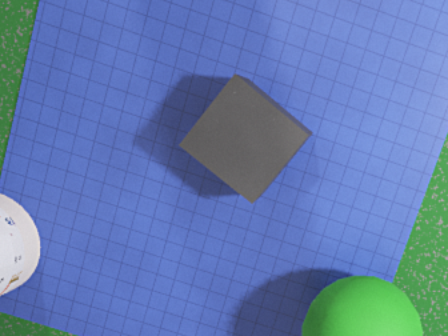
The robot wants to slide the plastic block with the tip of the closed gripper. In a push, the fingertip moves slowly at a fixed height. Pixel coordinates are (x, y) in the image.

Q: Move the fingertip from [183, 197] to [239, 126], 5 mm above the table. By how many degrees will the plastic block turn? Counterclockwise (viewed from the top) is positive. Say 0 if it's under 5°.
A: -33

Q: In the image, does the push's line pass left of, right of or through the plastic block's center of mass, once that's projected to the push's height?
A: Left of it
